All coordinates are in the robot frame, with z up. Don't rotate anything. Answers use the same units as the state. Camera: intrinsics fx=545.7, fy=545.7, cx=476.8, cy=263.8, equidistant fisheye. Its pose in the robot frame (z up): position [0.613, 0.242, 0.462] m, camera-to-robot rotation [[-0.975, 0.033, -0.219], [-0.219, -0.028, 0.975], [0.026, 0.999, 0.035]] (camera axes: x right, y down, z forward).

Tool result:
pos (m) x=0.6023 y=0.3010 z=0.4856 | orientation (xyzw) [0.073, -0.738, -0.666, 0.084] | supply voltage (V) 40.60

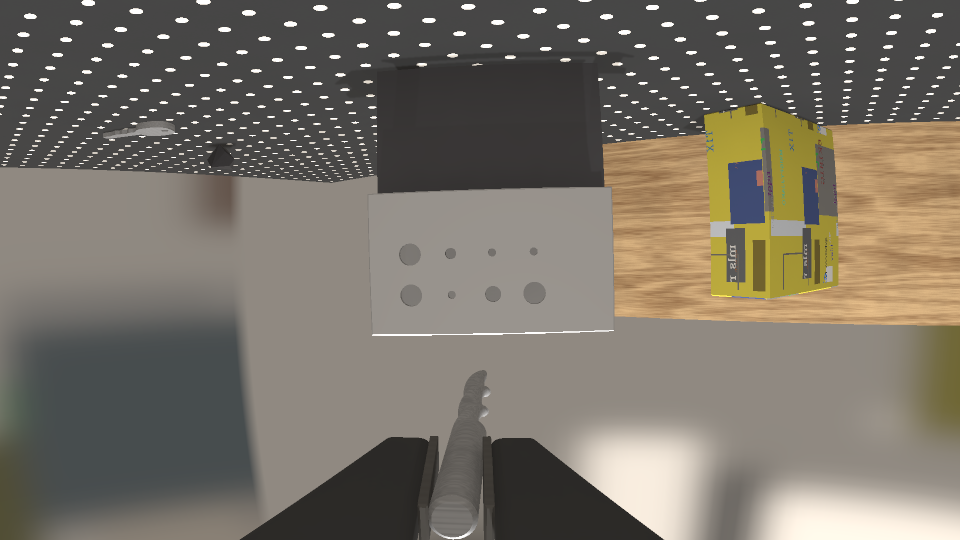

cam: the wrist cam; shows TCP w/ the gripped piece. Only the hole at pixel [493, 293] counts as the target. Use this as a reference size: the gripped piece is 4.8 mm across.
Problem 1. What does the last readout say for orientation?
[0.073, -0.738, -0.666, 0.084]

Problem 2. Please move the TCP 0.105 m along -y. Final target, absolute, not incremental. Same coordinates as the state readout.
x=0.6023 y=0.1960 z=0.4856

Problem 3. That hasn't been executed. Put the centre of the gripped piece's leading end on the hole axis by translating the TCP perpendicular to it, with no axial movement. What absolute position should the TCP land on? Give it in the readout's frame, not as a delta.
x=0.6018 y=0.3009 z=0.4759
